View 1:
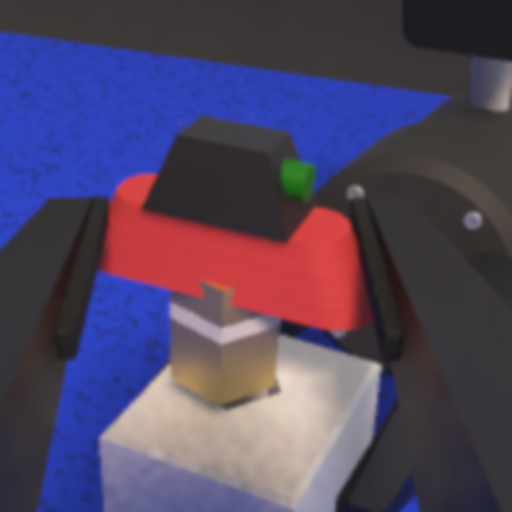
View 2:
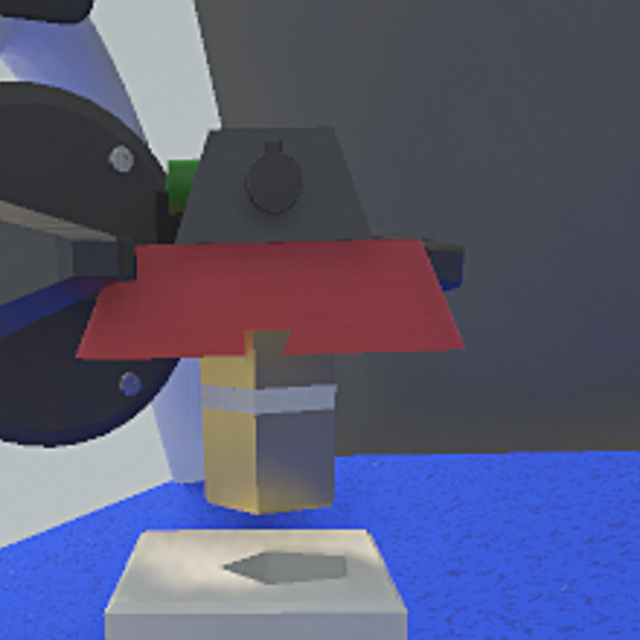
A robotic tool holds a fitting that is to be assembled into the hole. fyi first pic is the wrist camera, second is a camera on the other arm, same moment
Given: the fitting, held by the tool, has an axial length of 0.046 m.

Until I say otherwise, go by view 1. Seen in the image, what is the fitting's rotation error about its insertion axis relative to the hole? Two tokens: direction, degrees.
anticlockwise 4

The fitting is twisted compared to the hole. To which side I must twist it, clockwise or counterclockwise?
Clockwise

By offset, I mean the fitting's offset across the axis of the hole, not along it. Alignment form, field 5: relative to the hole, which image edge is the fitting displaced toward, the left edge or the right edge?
Left edge

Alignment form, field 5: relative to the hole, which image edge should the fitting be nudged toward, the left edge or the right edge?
Right edge

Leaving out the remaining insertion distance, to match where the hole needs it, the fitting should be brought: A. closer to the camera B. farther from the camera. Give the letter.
B

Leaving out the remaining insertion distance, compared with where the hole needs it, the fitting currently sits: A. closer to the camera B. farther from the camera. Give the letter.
A
